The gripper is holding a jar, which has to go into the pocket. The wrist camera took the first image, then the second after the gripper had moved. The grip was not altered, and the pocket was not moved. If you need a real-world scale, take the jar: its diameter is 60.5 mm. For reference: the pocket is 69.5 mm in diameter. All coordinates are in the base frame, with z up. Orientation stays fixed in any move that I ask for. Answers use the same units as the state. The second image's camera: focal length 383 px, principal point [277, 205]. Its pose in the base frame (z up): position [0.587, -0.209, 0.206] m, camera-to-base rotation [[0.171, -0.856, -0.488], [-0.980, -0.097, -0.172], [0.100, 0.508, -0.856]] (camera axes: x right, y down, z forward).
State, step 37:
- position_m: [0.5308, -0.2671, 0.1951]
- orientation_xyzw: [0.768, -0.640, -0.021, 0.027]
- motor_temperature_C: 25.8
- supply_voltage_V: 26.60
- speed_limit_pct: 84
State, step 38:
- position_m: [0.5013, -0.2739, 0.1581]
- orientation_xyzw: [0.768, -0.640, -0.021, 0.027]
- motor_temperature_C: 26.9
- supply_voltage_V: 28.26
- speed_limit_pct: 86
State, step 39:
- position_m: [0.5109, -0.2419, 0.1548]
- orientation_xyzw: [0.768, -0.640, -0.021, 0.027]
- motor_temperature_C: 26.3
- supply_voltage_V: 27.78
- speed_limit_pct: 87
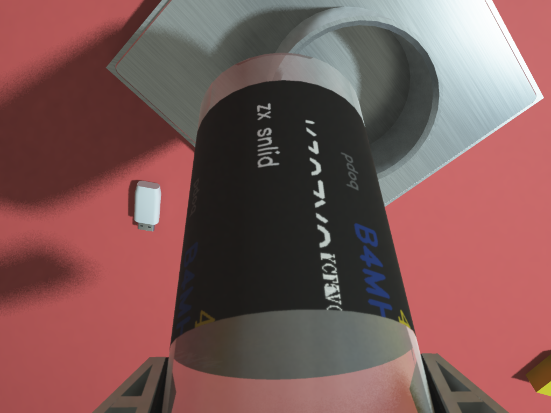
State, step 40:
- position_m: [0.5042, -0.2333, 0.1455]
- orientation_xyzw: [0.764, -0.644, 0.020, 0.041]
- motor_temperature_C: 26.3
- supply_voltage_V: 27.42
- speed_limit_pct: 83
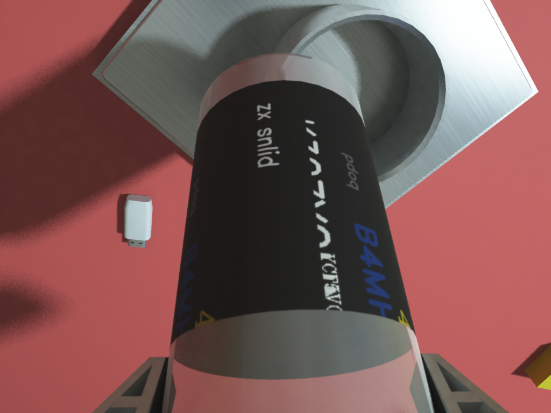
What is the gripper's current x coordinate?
0.5042 m

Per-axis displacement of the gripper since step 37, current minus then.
[-0.0266, 0.0338, -0.0496]
